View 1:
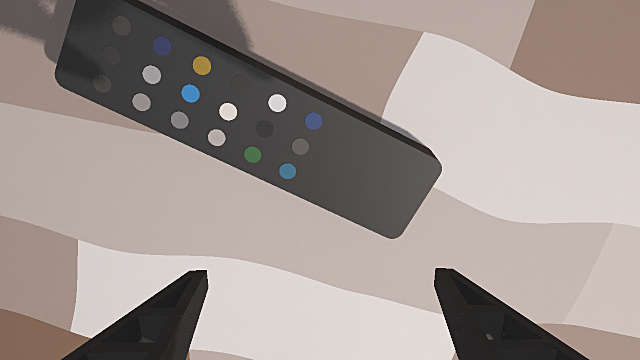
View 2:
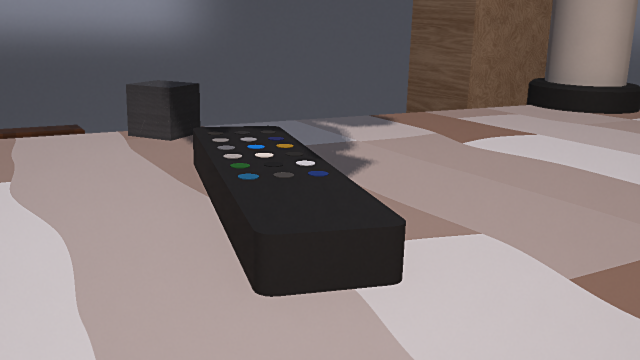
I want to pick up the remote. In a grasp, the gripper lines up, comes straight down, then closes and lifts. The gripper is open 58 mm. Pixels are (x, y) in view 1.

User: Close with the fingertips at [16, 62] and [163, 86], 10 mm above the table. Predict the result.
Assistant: A finger hits the remote on the way in.
